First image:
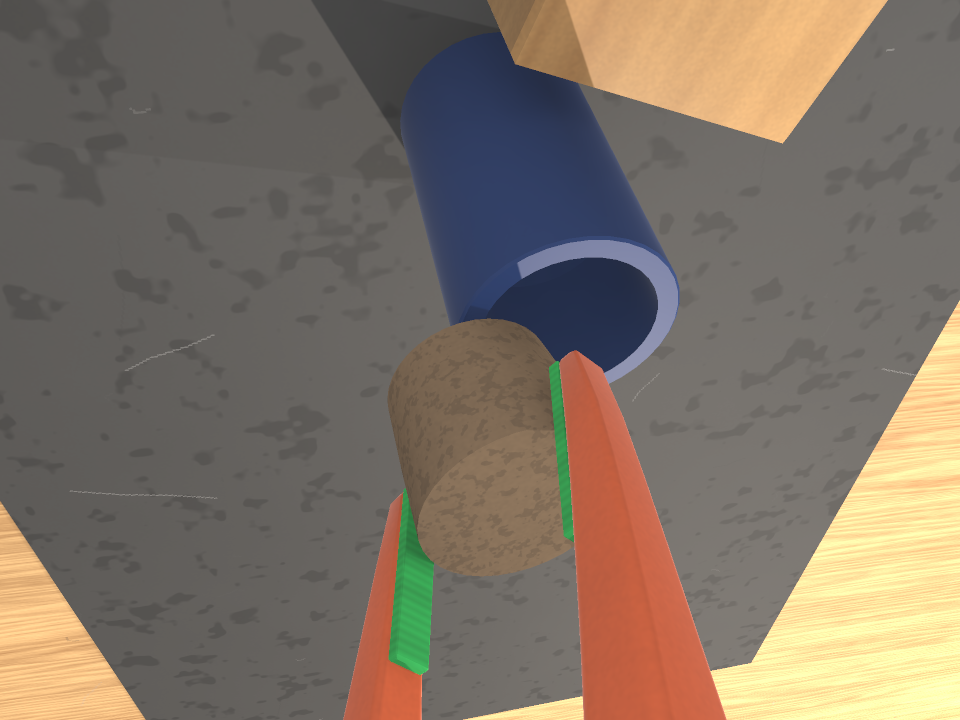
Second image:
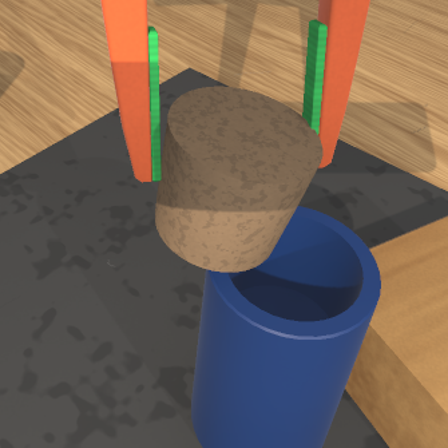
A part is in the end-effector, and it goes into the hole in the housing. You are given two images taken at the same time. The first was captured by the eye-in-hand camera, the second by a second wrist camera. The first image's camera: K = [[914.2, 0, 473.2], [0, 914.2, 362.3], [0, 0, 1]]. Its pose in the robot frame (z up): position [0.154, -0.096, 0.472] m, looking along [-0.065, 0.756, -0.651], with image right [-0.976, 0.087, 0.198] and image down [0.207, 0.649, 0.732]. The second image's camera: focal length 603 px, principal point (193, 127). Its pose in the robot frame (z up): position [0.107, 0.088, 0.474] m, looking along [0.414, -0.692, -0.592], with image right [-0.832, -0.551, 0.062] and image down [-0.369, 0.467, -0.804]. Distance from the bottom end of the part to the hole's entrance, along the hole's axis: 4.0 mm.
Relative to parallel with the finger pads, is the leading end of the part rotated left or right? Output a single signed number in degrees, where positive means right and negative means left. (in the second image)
-9.5
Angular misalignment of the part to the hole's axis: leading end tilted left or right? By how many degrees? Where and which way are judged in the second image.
8.2 degrees left
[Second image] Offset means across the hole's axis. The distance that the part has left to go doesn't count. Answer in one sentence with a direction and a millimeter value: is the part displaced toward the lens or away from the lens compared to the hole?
It is displaced 3 mm away from the lens.
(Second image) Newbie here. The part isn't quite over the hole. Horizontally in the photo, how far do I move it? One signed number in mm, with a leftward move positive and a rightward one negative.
-17 mm
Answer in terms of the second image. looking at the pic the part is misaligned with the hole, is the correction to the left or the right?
to the right
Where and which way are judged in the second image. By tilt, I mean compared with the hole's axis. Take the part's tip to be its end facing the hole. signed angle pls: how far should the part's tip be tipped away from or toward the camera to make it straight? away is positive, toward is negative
+2.7°
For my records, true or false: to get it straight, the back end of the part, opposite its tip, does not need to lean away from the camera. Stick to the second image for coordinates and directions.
True
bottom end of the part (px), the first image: (469, 385)
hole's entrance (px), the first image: (569, 327)
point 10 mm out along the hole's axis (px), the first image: (588, 376)
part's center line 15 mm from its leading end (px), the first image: (501, 456)
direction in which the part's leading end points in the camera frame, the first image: [-0.30, -0.64, 0.71]
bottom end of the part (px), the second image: (215, 223)
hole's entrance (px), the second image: (293, 263)
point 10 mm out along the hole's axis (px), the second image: (302, 228)
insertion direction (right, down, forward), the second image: [-0.06, 0.80, 0.59]
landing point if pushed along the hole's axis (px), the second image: (214, 237)
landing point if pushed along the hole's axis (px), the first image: (464, 366)
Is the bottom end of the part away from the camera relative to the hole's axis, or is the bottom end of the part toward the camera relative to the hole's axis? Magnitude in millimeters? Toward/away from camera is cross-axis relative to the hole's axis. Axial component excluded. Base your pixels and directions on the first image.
1 mm away
